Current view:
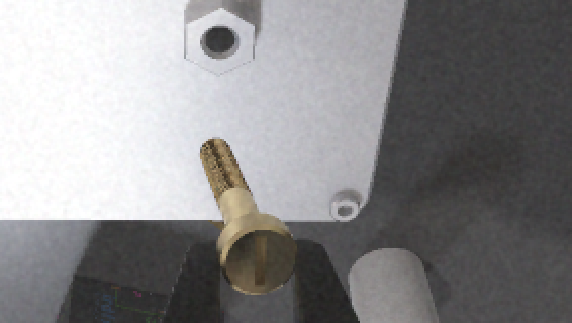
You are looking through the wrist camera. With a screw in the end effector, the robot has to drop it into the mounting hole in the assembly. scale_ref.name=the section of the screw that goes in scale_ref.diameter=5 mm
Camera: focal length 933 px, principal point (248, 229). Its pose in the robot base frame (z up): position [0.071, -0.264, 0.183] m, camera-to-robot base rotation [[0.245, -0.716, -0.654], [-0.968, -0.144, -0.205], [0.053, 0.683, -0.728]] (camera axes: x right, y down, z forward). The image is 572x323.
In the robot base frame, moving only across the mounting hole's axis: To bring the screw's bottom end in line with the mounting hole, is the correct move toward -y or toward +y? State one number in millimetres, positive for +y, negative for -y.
-0.8

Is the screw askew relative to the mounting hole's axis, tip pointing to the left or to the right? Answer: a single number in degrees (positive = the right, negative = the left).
-7.6

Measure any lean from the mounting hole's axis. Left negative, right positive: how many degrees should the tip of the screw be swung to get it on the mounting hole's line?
7.6°

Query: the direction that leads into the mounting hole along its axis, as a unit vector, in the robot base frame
[0.00, 0.00, -1.00]

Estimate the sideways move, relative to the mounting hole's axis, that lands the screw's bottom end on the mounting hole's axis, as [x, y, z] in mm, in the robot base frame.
[3.7, -0.8, 0.0]

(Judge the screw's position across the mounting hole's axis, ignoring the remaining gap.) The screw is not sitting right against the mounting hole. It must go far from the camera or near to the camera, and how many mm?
Near to the camera, by 3.3 mm.

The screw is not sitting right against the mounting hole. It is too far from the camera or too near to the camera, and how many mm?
Too far from the camera, by 3.3 mm.

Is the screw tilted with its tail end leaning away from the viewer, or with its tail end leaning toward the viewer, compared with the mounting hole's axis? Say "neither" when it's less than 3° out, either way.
Toward

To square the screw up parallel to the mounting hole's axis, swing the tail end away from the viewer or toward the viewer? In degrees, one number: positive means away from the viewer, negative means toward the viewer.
+17.5

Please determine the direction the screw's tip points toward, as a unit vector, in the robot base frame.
[-0.32, 0.05, -0.95]
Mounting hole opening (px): (220, 42)
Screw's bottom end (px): (214, 152)
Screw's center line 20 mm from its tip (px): (236, 203)
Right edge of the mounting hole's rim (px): (235, 41)
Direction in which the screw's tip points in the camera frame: [-0.18, -0.42, 0.89]
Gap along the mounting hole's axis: 26.2 mm
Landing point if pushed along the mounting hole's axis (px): (210, 59)
